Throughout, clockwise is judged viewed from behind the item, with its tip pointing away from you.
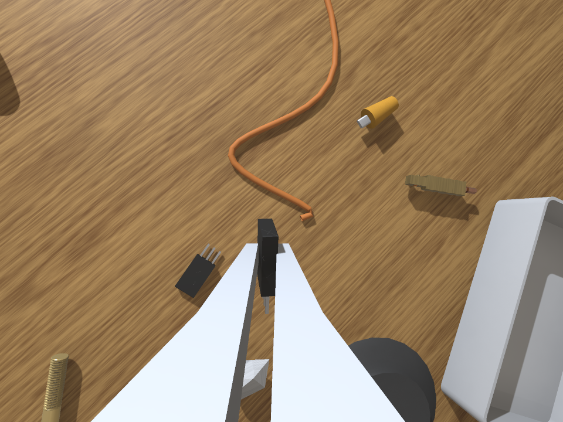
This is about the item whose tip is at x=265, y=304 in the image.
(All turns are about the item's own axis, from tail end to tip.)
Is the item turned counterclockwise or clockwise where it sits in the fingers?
counterclockwise
